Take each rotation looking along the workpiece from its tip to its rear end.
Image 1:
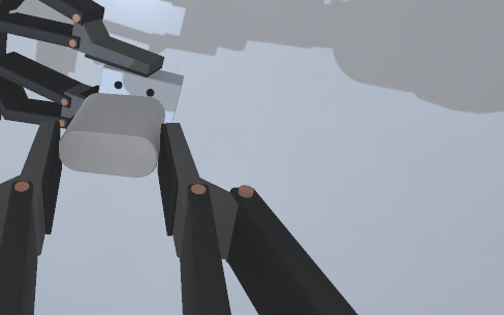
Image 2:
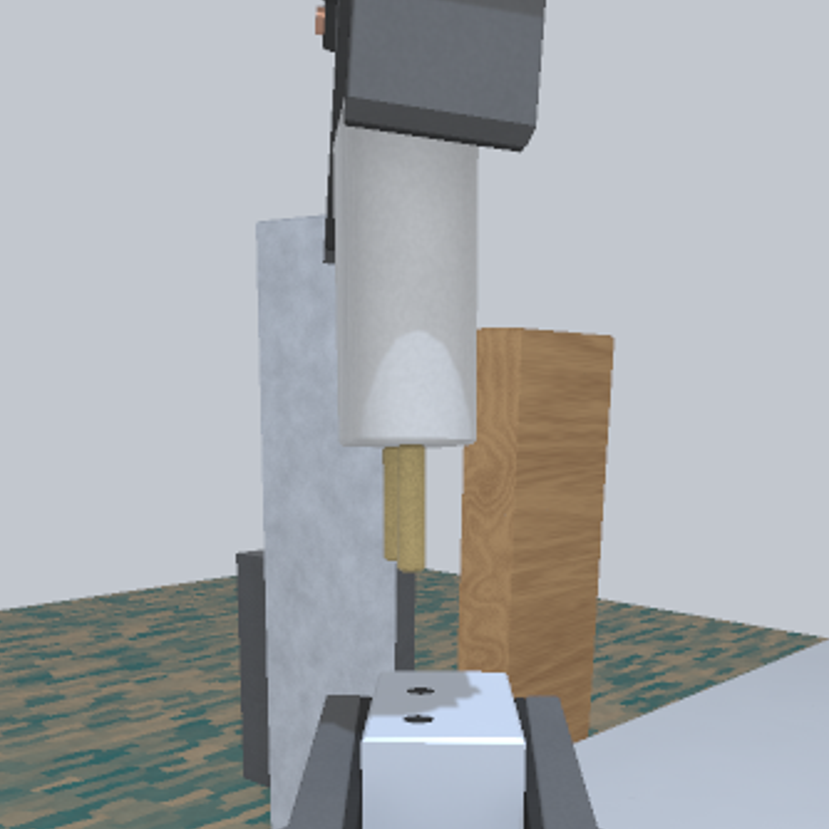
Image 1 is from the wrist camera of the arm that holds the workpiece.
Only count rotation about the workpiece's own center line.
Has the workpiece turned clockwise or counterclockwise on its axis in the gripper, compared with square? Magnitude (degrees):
0°
